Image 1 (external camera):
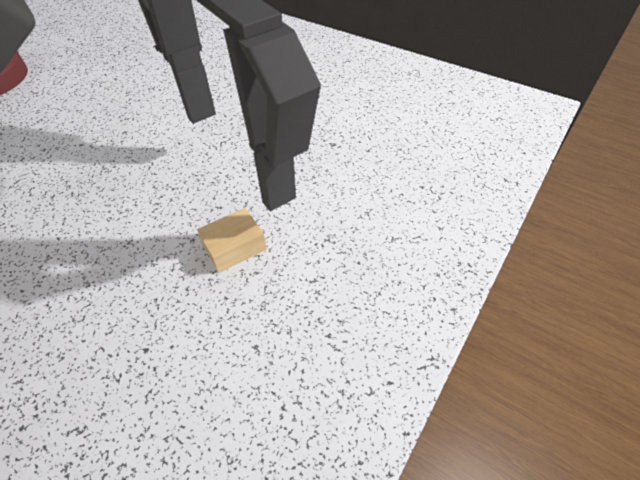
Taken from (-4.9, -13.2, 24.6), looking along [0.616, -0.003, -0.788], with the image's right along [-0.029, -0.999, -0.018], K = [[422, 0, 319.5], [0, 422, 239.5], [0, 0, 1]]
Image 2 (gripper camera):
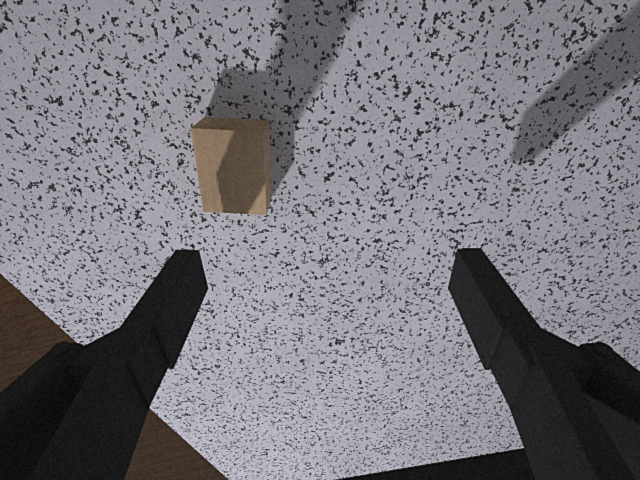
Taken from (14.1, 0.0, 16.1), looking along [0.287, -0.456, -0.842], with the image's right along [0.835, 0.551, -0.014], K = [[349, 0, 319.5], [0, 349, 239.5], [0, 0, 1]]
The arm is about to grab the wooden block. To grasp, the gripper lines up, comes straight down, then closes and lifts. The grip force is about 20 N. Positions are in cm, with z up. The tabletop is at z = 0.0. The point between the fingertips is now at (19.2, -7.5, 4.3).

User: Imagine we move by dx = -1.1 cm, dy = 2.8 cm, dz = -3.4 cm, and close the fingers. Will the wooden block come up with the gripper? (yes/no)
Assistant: no

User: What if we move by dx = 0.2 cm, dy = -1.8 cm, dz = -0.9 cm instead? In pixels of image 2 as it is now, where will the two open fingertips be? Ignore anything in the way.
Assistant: (198, 285) and (421, 284)

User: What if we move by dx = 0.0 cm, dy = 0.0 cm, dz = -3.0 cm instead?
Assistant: (222, 232) and (433, 231)

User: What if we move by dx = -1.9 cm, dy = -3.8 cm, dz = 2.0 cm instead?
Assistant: (110, 340) and (366, 340)

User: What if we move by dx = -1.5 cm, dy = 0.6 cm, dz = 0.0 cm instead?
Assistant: (176, 243) and (435, 242)

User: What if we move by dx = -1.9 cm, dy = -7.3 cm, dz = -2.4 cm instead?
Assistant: (133, 313) and (319, 313)
